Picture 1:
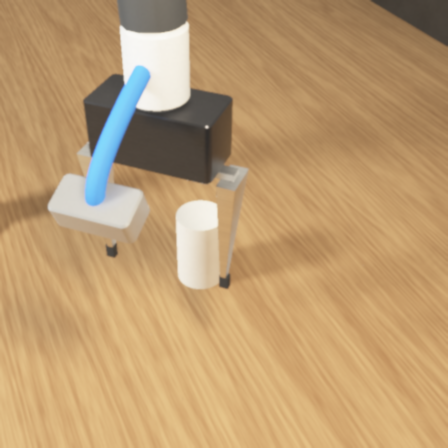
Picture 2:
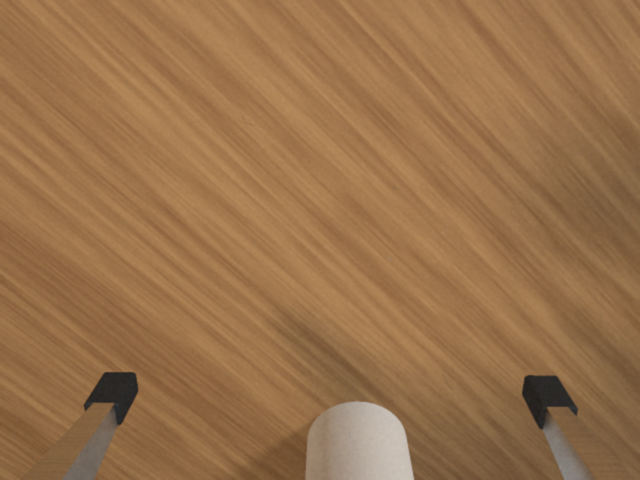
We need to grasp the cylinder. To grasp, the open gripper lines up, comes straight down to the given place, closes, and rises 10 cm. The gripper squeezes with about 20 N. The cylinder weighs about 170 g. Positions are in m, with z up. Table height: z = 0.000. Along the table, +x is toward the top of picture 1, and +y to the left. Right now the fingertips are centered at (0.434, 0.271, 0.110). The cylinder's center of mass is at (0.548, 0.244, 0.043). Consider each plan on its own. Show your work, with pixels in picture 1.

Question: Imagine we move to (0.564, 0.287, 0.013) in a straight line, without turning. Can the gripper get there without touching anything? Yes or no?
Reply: Path of the gripper's tip: (167, 270) to (163, 255)
Height above the table: 0.110 m to 0.013 m
After 0.130 m, a finger hits the cylinder at (212, 228).
Answer: No

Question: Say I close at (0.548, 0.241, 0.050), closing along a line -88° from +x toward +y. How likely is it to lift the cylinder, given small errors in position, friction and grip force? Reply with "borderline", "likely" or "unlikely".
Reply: Open fingertips: (156, 240) and (250, 239)
Their height above the table: 0.050 m
Way in: clear.
The fingers overlap it by 0.035 m from their tips.
Width at the pads: 0.052 m
Once gripped, the pads press on it head-on.
Weight: about 170 g
Center of mass: (200, 245), 0.000 m horizontally from the middle of where it's gripped
The pads can hold that.
Answer: likely
